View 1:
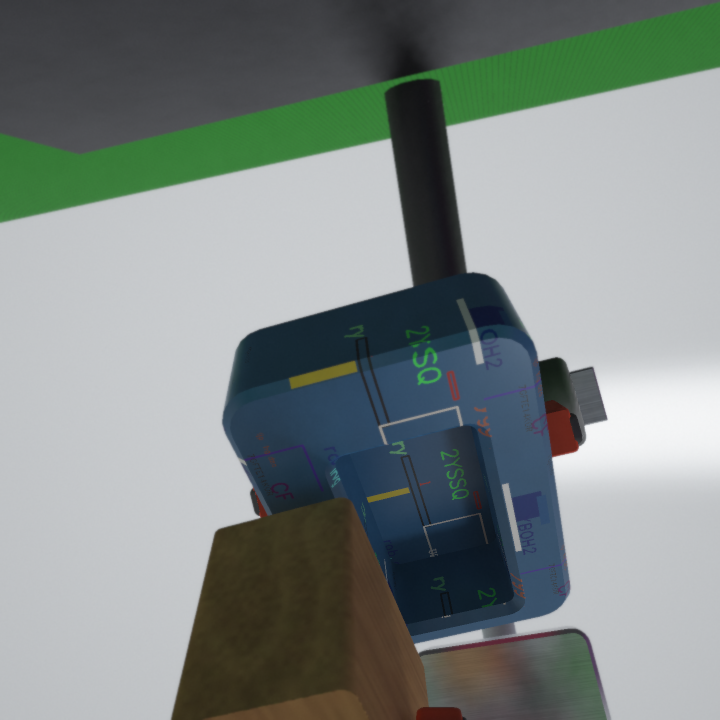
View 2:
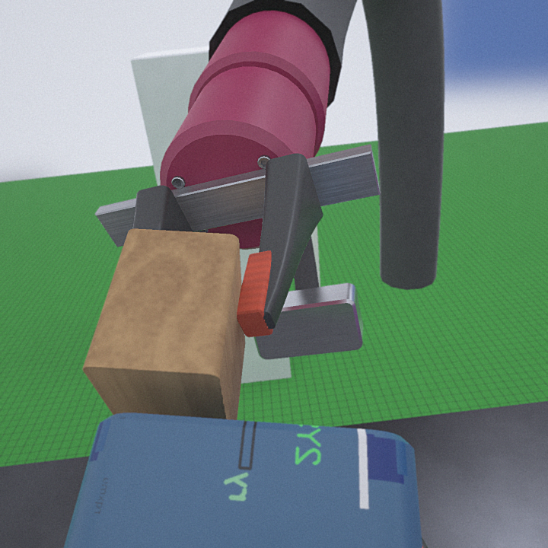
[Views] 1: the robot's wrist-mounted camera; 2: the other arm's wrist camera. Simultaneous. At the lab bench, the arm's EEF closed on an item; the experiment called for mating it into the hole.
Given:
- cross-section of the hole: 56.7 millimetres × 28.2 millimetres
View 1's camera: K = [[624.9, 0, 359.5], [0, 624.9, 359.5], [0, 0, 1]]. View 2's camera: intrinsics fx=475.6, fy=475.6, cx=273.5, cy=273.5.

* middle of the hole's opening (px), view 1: x=434, y=544
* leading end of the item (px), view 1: x=328, y=607
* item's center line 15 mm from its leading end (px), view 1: x=326, y=675
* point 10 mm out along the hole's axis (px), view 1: x=442, y=584
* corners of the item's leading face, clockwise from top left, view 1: x=210, y=530, x=349, y=494, x=426, y=671, x=311, y=696
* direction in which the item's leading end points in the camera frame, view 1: [-0.03, -0.50, 0.86]
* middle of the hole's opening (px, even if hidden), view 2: x=268, y=465
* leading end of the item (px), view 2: x=171, y=421
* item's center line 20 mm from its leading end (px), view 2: x=185, y=348
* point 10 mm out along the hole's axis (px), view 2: x=272, y=422
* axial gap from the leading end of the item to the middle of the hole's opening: 8 mm
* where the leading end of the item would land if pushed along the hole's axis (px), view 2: x=164, y=455
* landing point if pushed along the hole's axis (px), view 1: x=327, y=575

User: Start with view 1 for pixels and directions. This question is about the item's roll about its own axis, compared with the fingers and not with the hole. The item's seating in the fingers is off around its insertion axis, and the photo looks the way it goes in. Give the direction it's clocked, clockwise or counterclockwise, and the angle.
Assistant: counterclockwise, 20°

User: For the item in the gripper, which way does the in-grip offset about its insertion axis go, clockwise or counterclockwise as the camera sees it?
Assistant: counterclockwise

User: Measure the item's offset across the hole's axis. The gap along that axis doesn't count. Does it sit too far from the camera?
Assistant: Yes.

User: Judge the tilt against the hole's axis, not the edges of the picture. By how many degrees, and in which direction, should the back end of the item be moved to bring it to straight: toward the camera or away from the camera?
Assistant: 3°, away from the camera

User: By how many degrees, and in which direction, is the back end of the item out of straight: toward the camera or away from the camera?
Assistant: 3°, toward the camera

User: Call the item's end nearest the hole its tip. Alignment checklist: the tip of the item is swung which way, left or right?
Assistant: right

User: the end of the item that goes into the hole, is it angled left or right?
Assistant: right

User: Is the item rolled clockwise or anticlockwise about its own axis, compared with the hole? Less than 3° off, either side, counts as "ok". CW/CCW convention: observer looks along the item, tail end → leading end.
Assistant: ok

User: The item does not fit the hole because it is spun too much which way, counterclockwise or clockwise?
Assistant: counterclockwise

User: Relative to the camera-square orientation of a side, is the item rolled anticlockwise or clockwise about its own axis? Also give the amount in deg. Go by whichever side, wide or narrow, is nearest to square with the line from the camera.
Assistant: anticlockwise, 20°

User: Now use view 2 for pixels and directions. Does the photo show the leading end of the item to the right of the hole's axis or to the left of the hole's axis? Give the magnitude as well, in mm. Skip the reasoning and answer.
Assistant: left, 24 mm
